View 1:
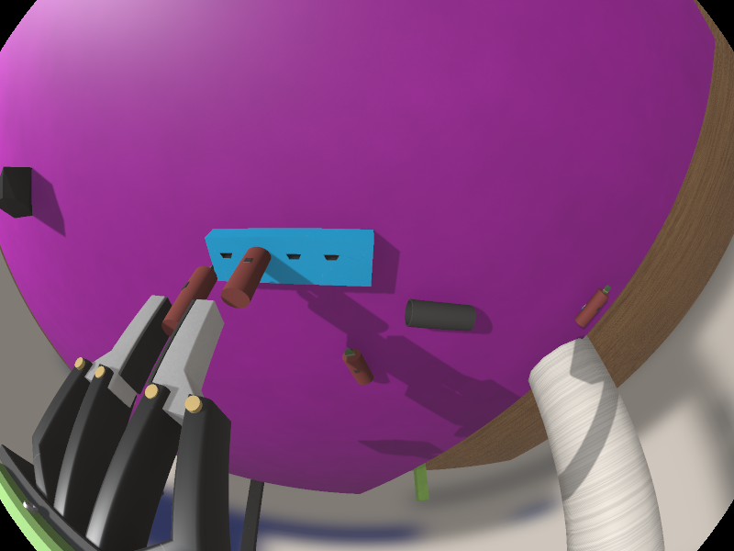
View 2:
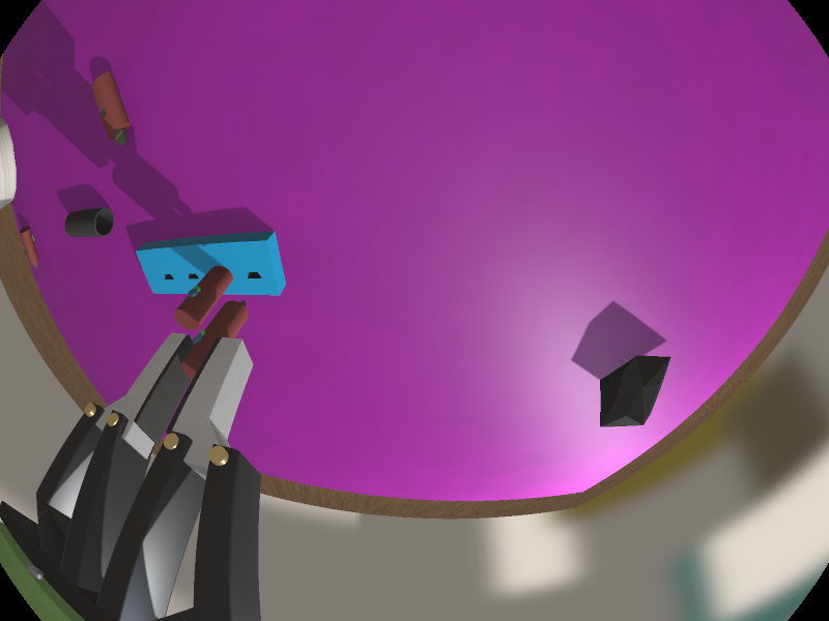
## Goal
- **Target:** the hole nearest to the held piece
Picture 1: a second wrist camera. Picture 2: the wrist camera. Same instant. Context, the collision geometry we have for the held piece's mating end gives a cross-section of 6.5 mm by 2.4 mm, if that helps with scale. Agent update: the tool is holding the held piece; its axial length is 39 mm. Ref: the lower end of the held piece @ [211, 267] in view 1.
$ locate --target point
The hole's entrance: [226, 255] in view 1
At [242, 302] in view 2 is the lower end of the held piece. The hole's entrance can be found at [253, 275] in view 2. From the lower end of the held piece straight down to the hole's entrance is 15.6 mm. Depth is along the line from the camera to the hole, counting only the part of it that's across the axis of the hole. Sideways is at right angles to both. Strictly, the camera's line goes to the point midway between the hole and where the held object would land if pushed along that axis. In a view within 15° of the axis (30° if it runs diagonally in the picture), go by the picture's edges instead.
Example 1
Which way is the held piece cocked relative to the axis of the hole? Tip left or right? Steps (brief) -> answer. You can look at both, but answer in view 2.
Tip at [242, 302]
30 mm back along its center line: [207, 352]
If it were straight, that would be at [210, 354]
The difference has a component of 3.4 px left
At about 2.75 px/mm, that's 3.4 / 2.75 = 1.2 mm
Its tail end leans asin(1.2 / 30) = 2° that way, so its tip points right
Answer: Right
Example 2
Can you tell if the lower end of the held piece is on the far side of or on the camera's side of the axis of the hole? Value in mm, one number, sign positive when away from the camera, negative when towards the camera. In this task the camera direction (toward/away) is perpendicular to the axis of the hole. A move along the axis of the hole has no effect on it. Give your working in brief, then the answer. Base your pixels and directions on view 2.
View 2: tip at [242, 302], hole at [253, 275]
View 1: tip at [211, 267], hole at [226, 255]
Let g be the gap along the axis, d the offset away from view 2's camera, and s the offset to the right in view 2
s ≈ 2.7 mm
In view 2 it looks 12.1 mm out along the axis: 0.67 g + 0.74 d - 0.01 s = 12.1
In view 1 it looks 8.9 mm out along the axis: 0.67 g - 0.74 d = 8.9
Solving: g = 15.7 mm, d = 2.2 mm
Answer: 2.2
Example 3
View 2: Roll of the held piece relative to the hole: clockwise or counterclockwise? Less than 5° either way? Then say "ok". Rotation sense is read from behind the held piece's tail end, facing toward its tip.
Counterclockwise
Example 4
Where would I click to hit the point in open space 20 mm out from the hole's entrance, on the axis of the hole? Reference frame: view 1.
[210, 278]
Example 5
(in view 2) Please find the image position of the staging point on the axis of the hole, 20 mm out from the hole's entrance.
[234, 302]
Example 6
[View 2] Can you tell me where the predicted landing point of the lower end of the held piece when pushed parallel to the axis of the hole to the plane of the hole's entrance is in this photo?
[256, 281]
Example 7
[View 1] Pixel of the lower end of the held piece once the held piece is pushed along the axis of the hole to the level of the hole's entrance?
[224, 250]
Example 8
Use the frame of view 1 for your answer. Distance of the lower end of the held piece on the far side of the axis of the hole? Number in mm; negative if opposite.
-2.1
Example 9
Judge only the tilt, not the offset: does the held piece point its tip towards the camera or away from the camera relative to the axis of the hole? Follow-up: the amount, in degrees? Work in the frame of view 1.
0°
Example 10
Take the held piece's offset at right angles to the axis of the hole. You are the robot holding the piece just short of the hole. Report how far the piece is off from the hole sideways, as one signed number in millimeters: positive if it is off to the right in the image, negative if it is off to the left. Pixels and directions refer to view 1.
-2.7 mm
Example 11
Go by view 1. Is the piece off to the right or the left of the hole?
It's off to the left.
